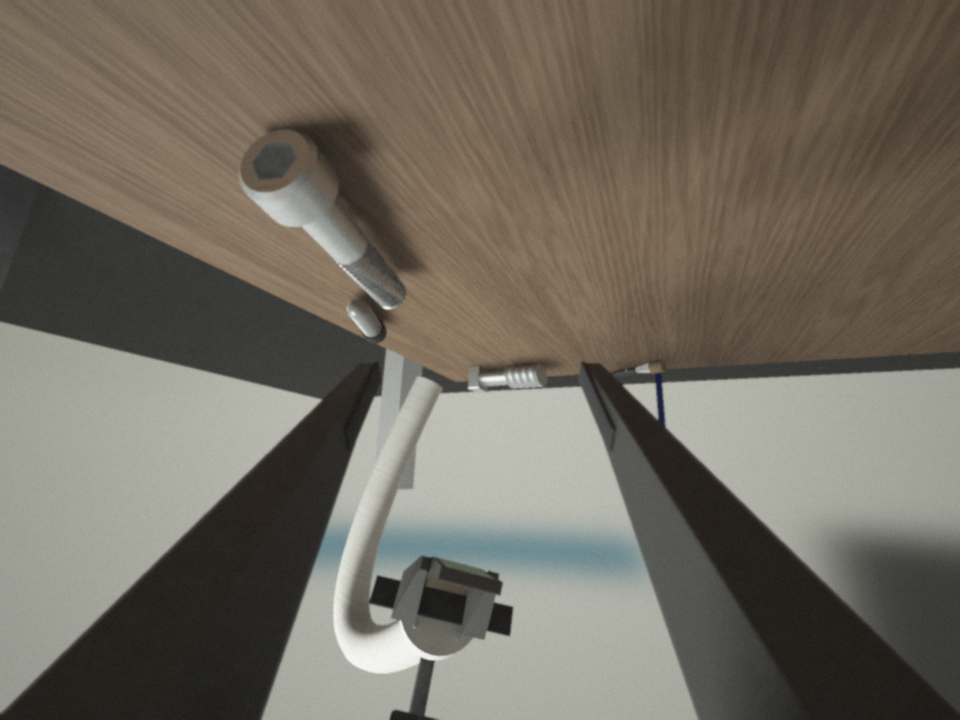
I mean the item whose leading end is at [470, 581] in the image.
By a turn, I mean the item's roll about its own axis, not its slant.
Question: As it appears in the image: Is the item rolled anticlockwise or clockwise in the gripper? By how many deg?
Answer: clockwise, 2 degrees
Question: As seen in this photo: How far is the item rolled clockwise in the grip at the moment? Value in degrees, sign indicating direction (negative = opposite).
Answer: 2
